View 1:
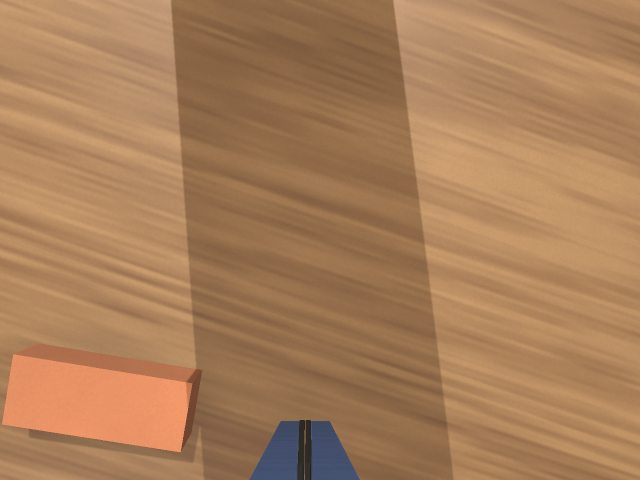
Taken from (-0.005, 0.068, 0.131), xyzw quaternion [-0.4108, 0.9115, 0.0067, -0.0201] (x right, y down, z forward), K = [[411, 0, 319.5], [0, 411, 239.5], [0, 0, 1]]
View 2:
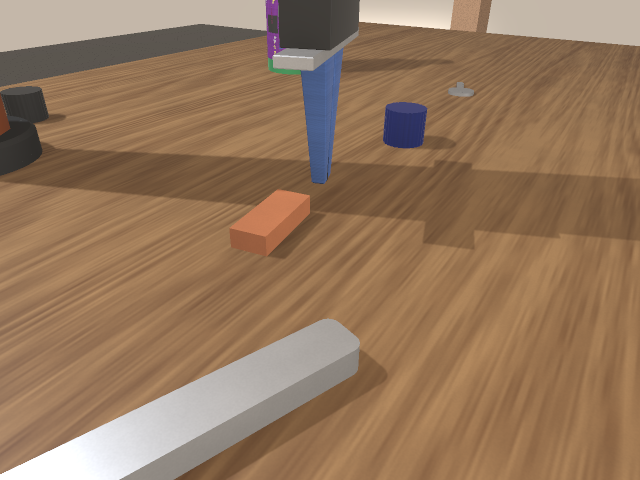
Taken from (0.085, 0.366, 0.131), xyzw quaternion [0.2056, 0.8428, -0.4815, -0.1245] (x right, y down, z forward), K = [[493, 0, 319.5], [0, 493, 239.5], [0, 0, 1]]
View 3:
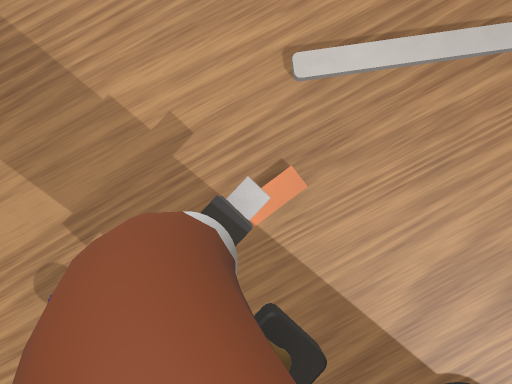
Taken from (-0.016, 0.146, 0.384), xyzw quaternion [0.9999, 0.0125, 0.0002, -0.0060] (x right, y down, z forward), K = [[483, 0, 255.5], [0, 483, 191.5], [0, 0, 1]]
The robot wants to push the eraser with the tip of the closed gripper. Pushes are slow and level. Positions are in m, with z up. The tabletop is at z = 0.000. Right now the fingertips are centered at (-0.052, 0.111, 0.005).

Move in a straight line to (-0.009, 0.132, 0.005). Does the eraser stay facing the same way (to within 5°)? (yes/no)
no

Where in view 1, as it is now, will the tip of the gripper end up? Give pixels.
(158, 377)

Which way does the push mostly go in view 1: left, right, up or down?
left

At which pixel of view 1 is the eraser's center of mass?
(107, 395)

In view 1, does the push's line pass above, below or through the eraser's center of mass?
Above it

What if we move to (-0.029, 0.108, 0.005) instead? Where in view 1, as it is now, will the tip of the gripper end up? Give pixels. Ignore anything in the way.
(261, 372)

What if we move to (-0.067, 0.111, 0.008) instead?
(338, 473)
